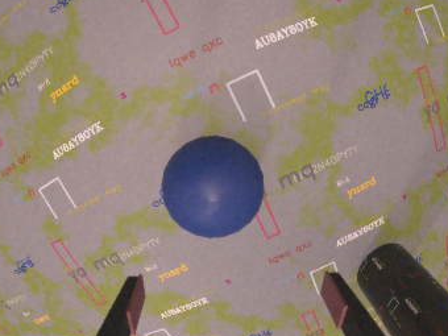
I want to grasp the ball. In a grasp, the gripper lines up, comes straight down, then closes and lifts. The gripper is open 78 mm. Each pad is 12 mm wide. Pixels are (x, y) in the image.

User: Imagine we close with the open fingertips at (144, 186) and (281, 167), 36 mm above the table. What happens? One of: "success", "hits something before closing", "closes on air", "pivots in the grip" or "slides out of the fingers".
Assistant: success
